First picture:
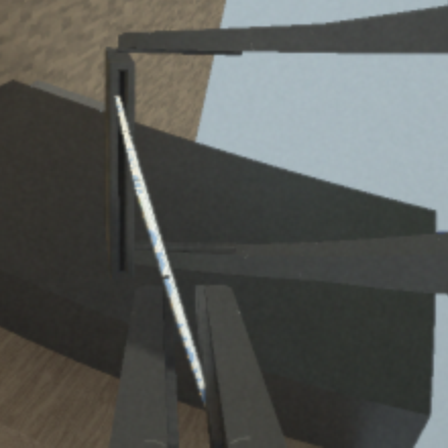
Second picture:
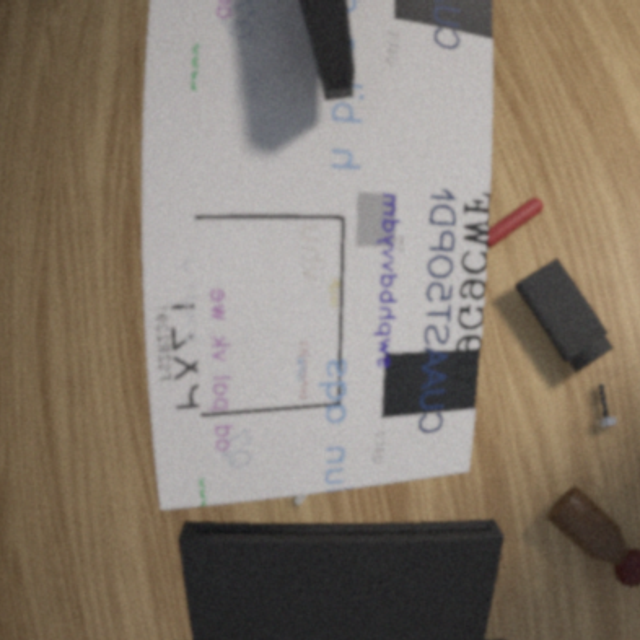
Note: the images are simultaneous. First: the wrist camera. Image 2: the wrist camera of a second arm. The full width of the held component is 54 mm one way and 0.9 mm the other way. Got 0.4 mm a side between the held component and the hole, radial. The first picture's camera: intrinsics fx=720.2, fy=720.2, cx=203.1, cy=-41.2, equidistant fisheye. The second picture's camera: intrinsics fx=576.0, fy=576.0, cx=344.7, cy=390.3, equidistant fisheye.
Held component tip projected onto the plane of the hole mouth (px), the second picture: [325, 547]
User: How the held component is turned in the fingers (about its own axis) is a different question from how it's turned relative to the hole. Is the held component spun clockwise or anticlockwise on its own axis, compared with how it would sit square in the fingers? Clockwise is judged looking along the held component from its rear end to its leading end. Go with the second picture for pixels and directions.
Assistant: Anticlockwise
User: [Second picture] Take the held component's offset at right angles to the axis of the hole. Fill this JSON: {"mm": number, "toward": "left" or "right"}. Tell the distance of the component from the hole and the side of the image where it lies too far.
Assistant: {"mm": 3.1, "toward": "left"}
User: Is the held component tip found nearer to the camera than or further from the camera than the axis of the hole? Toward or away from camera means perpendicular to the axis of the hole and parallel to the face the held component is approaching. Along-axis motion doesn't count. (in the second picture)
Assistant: Nearer
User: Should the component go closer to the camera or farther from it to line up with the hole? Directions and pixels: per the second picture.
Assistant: Farther
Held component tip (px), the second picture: [325, 491]
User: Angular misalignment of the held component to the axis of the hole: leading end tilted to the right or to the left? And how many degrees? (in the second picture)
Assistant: 0 deg
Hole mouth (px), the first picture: [121, 175]
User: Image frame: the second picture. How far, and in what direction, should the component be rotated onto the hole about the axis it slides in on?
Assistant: 16 degrees clockwise
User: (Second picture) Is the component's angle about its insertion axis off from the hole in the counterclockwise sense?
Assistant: Yes.
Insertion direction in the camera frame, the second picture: [-0.02, 0.96, 0.29]
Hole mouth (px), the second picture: [342, 530]
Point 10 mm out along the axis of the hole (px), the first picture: [123, 185]
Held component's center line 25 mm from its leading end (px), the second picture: [327, 342]
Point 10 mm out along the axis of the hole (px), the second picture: [344, 482]
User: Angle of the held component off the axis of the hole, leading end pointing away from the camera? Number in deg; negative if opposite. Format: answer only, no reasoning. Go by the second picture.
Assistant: 0
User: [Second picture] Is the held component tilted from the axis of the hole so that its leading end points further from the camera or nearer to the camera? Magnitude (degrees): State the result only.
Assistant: 0 deg
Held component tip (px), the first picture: [146, 199]
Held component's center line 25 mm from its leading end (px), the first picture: [155, 231]
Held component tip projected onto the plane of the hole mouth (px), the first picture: [143, 187]
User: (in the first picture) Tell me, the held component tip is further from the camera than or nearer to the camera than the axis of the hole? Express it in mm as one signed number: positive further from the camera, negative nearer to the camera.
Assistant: 4.6
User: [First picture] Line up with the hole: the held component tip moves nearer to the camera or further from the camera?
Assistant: Nearer
